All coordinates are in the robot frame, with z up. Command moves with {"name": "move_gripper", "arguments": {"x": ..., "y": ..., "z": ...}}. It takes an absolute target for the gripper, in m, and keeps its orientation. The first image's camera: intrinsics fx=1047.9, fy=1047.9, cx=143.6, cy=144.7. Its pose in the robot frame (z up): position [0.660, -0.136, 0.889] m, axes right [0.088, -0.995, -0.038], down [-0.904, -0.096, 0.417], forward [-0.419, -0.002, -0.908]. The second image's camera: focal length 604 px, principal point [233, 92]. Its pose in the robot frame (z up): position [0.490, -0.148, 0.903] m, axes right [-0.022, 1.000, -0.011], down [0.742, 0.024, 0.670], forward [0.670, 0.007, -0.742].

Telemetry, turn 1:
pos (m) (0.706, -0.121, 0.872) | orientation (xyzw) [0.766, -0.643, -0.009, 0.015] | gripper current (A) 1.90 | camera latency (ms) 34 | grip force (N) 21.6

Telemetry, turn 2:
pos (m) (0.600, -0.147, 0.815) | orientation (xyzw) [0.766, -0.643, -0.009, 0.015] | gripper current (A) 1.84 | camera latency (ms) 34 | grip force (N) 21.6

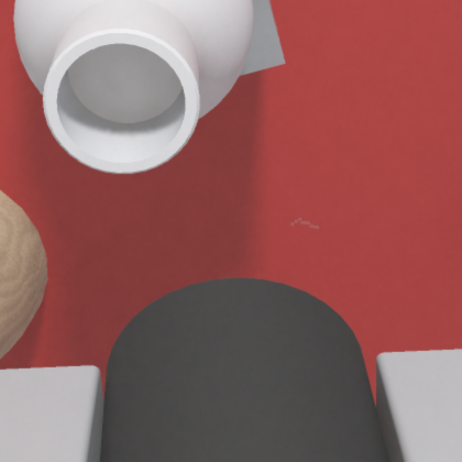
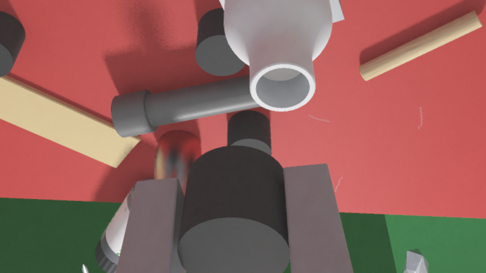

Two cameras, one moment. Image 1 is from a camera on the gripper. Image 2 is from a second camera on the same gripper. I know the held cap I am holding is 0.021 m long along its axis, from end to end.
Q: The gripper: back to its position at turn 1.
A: {"name": "move_gripper", "arguments": {"x": 0.706, "y": -0.121, "z": 0.872}}
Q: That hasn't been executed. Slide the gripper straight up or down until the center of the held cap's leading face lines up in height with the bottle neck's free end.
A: {"name": "move_gripper", "arguments": {"x": 0.600, "y": -0.147, "z": 0.772}}
